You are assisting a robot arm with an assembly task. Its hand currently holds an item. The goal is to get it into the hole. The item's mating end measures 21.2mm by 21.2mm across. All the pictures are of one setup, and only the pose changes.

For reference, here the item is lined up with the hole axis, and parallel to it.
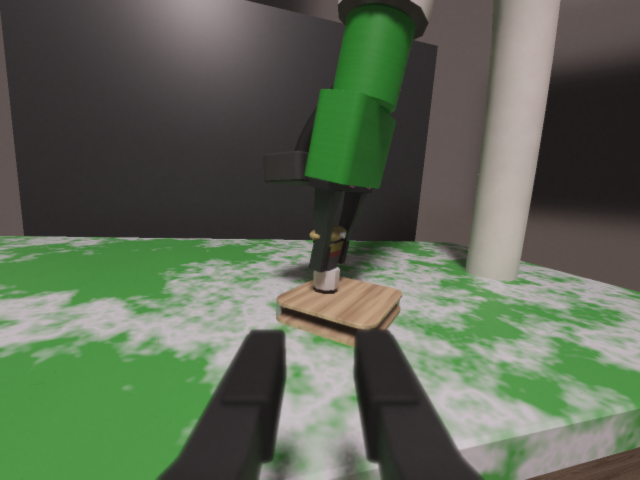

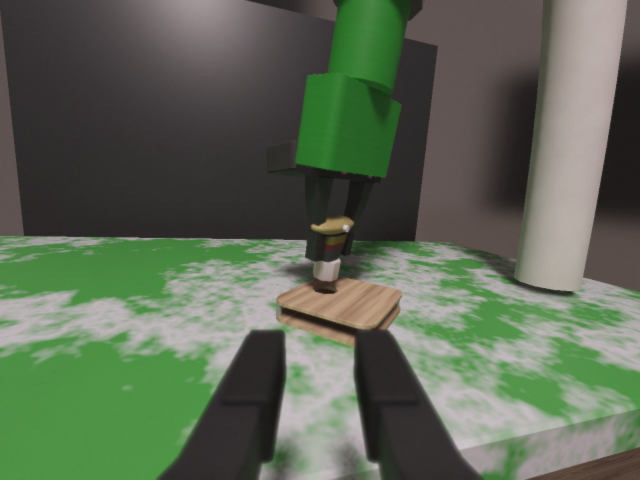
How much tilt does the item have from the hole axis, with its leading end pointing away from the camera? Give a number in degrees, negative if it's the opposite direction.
8
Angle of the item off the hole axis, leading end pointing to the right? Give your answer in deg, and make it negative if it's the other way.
-5
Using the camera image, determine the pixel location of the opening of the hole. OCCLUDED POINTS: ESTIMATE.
[325, 289]
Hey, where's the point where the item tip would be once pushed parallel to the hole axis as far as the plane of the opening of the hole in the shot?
[324, 289]
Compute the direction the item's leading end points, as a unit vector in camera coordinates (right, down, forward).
[-0.15, 0.94, 0.30]

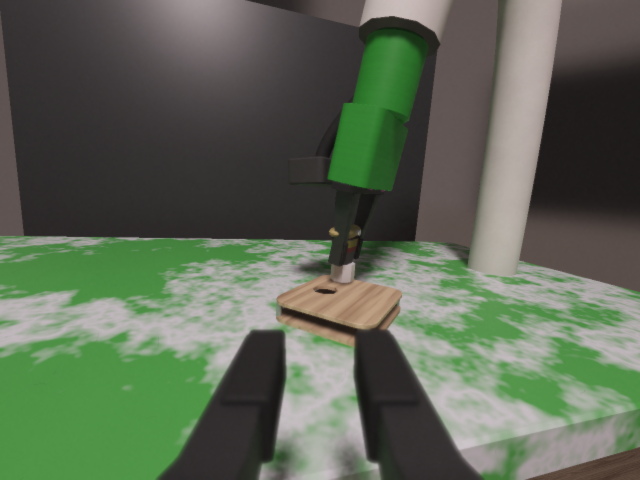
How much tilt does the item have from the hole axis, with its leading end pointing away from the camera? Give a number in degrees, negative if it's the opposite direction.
0
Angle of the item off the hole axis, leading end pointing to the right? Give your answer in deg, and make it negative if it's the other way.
0
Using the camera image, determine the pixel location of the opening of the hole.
[325, 289]
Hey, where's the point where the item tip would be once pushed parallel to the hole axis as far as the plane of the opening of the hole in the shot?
[341, 282]
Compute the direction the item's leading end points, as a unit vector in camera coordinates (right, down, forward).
[-0.06, 0.98, 0.16]

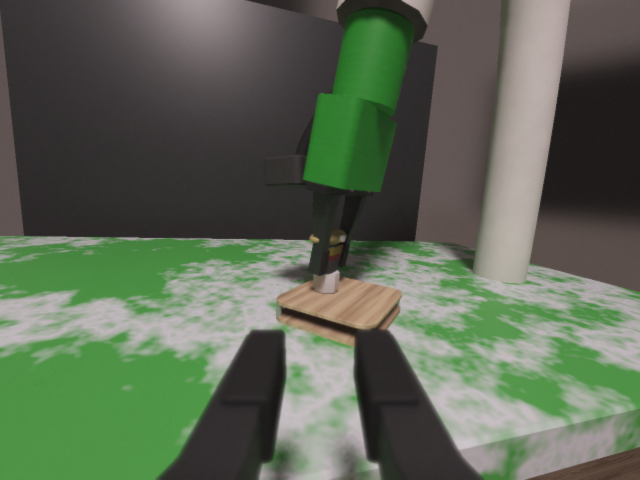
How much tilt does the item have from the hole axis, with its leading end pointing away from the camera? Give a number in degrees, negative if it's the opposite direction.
0
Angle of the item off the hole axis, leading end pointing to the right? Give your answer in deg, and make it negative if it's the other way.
0
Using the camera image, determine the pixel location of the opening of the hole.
[325, 289]
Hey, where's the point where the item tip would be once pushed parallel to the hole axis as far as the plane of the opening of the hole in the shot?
[325, 289]
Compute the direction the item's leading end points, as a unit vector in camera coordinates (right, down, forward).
[-0.06, 0.98, 0.17]

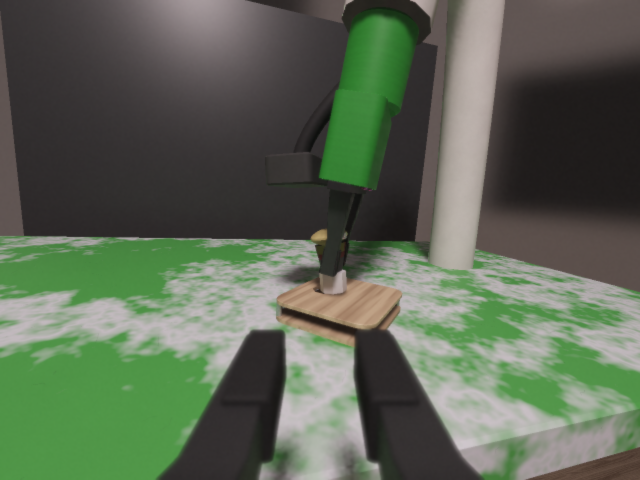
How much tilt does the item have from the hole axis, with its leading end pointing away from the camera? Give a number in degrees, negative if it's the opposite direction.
-4
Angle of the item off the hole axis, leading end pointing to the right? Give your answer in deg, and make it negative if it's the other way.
8
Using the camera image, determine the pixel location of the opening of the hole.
[325, 289]
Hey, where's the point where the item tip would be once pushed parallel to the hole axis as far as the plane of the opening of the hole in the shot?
[333, 292]
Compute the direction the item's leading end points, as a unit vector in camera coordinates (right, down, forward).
[0.07, 0.99, 0.09]

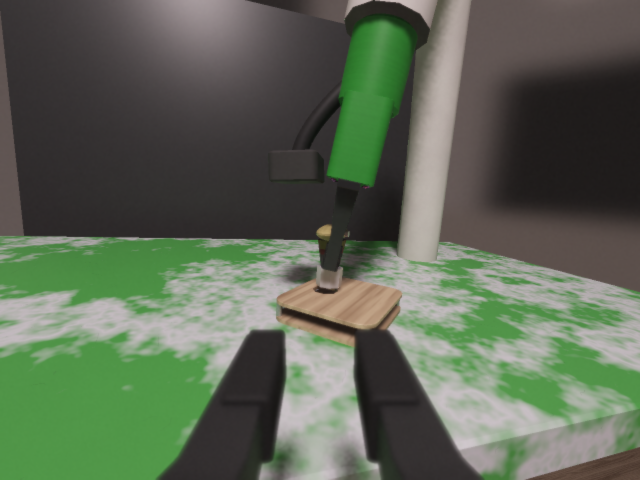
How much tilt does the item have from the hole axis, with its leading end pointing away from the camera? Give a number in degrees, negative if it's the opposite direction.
-2
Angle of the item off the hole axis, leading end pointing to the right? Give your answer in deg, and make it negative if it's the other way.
-1
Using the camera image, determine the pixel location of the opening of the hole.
[325, 289]
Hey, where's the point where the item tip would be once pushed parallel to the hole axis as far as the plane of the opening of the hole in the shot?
[328, 289]
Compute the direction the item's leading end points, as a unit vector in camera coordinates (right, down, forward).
[-0.08, 0.99, 0.13]

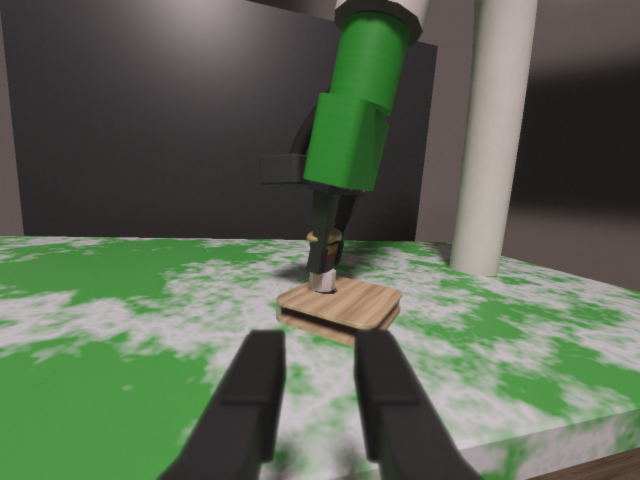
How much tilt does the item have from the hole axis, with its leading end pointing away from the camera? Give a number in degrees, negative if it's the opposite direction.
0
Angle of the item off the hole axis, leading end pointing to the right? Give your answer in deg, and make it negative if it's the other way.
0
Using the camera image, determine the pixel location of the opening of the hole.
[325, 289]
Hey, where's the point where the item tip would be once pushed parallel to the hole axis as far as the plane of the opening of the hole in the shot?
[321, 288]
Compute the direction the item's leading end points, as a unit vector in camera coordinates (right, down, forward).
[-0.06, 0.98, 0.17]

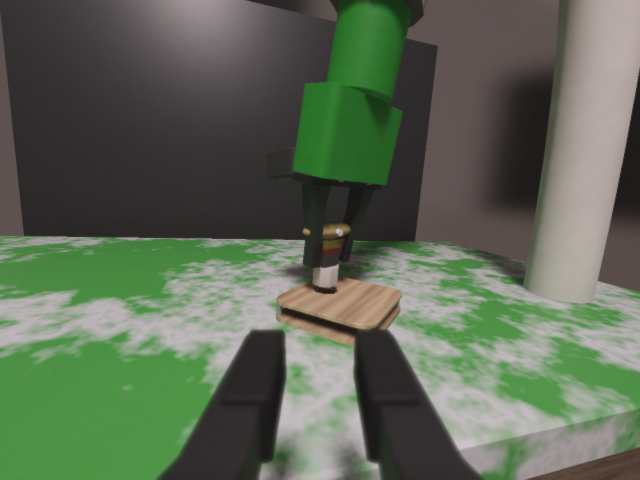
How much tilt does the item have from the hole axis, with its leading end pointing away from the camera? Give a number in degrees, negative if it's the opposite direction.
2
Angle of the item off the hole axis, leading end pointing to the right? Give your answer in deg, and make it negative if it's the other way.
0
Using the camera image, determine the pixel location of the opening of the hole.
[325, 289]
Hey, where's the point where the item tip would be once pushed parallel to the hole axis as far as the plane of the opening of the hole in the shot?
[324, 290]
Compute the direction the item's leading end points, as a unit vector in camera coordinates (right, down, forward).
[-0.07, 0.98, 0.21]
